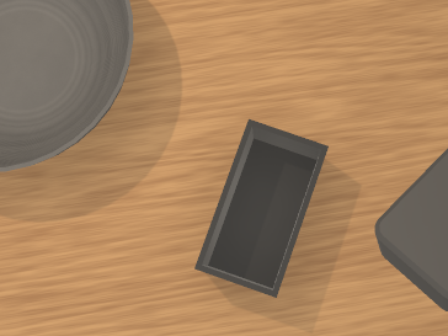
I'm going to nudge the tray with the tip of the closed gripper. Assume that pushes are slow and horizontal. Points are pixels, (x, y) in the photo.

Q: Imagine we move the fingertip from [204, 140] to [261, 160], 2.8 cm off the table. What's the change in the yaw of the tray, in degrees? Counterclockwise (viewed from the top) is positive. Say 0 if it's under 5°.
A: -20
